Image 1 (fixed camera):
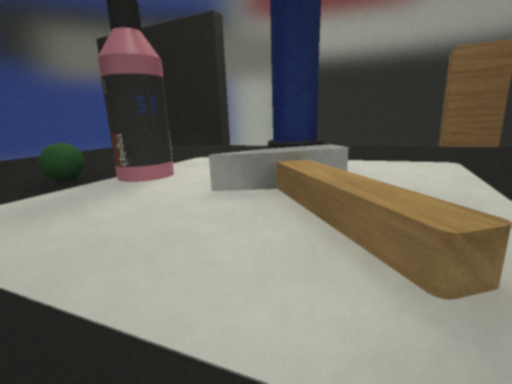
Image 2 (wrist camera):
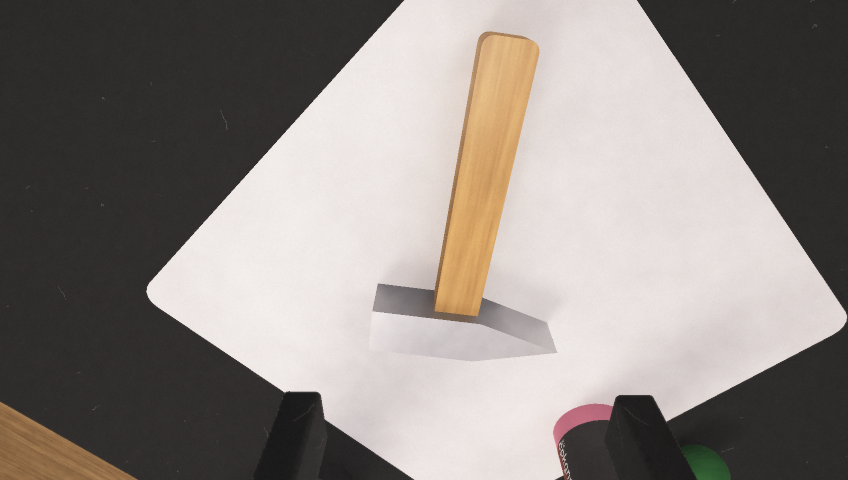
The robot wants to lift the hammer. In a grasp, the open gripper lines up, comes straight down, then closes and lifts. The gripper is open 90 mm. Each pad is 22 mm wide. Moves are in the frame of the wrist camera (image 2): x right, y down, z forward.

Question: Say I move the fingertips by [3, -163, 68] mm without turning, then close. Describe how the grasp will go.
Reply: A finger catches its edge, and pushes it aside.

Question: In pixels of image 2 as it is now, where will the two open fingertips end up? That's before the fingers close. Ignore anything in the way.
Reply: [363, 11] and [557, 9]

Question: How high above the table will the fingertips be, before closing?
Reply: 10 mm

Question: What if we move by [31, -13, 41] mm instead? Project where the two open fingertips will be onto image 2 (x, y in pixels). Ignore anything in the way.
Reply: [421, 345] and [645, 346]

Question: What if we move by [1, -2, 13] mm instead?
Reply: [335, 397] and [596, 400]
